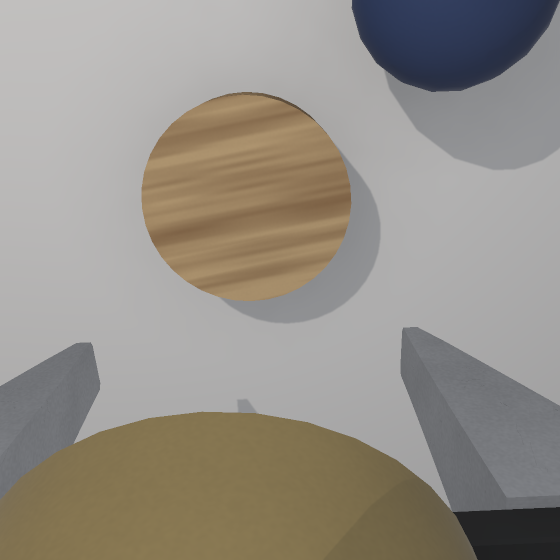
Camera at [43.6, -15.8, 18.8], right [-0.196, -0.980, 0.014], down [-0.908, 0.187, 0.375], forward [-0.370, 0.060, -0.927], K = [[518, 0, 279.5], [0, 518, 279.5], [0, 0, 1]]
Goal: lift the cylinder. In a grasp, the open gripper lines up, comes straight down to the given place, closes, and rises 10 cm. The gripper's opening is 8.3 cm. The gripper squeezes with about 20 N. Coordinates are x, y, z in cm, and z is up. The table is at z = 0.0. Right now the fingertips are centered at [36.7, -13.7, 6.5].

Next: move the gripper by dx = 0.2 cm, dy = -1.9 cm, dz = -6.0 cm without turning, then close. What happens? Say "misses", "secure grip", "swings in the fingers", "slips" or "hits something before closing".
hits something before closing

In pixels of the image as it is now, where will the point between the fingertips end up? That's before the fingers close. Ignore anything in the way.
[303, 261]

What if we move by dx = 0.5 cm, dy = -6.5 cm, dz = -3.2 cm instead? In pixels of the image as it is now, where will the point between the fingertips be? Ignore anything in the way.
[448, 256]

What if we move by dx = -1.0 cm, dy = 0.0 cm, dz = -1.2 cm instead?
[257, 363]

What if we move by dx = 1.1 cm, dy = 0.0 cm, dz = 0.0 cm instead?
[239, 321]

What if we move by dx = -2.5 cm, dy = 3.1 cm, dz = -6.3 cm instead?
[195, 343]

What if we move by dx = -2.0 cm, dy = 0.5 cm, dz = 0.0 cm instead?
[247, 418]

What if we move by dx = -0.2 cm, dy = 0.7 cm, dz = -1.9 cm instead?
[232, 335]

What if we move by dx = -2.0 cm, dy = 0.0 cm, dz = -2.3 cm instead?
[264, 373]
